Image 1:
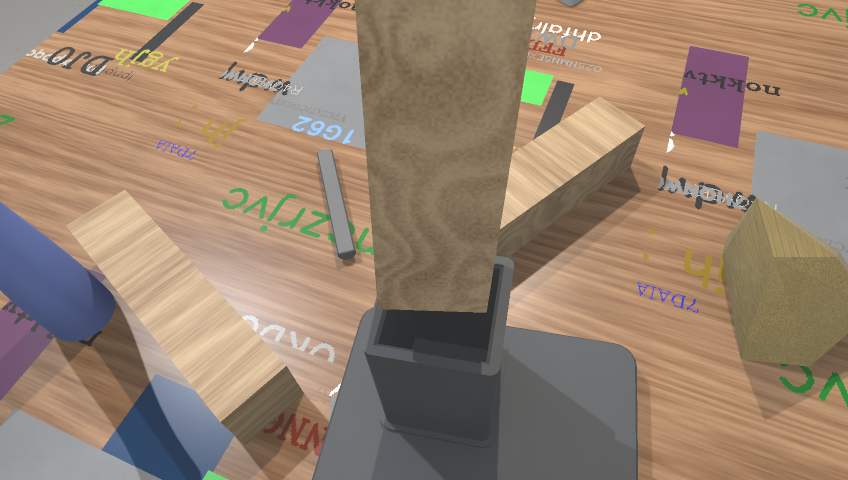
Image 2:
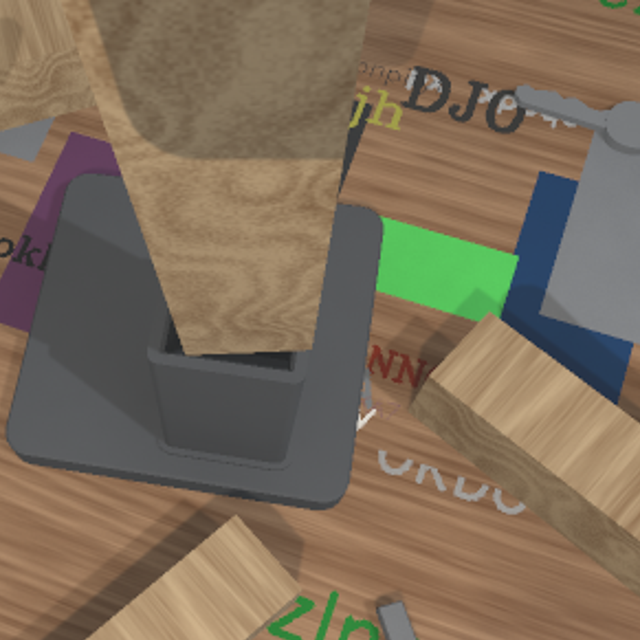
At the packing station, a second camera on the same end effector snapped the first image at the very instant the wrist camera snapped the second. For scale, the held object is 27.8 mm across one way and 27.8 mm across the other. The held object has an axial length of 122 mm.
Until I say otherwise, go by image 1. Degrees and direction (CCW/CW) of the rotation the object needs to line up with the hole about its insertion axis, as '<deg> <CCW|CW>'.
10 CW
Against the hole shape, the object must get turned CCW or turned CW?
CW
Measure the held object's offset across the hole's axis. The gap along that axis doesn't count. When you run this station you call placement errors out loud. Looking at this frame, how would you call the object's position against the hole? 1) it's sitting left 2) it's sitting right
1
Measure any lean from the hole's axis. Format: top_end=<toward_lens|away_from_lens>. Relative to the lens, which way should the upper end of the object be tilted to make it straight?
top_end=toward_lens
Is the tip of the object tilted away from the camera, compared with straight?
No
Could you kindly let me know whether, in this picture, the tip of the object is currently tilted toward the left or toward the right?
The tip is tilted toward the left.
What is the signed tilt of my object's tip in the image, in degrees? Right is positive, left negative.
-4°
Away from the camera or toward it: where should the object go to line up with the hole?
Toward it
